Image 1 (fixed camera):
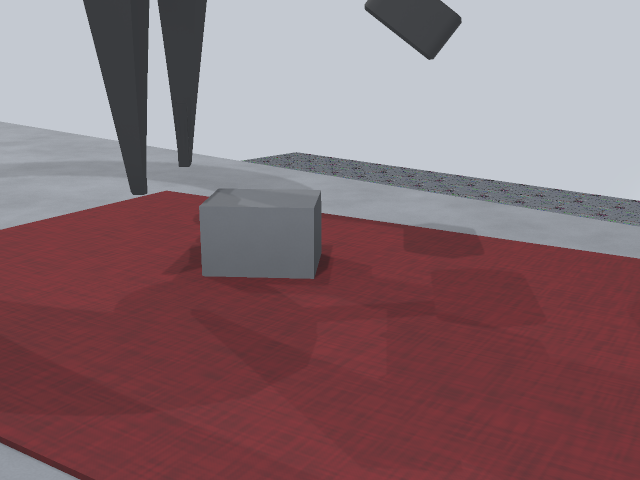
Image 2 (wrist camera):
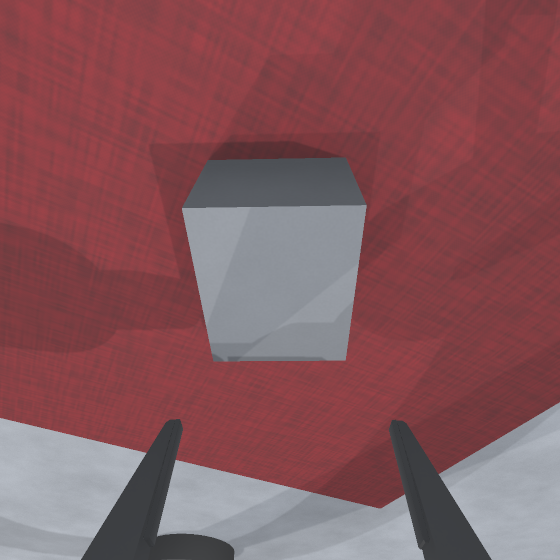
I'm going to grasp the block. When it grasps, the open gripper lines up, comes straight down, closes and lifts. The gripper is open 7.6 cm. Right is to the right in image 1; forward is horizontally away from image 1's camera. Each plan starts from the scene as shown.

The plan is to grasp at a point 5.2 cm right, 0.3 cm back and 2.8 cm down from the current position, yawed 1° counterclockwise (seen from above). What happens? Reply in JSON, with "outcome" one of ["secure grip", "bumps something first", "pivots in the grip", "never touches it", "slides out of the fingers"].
{"outcome": "secure grip"}

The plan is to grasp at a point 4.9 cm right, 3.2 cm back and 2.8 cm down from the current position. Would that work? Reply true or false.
false

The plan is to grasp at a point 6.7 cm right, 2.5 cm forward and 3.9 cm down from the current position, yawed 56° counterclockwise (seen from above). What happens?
It slips out as the fingers close.

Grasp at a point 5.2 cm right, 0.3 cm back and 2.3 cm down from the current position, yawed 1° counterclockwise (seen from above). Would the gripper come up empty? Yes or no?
No

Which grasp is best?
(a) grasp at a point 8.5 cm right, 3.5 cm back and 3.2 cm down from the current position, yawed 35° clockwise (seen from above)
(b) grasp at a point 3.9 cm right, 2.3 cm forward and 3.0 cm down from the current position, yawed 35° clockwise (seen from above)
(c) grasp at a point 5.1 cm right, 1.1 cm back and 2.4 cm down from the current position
(c)

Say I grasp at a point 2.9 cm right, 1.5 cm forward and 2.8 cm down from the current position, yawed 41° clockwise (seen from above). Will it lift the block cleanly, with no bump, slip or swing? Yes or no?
No

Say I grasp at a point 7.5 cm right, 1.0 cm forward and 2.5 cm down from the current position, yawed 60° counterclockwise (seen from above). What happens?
A finger catches its edge, and pushes it aside.

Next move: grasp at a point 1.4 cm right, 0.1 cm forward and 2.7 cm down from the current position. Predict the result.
The fingers miss it, and close on air.

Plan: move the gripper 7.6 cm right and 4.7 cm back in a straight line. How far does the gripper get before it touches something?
All the way

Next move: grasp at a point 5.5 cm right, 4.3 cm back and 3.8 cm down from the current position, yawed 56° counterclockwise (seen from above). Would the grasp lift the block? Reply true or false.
false
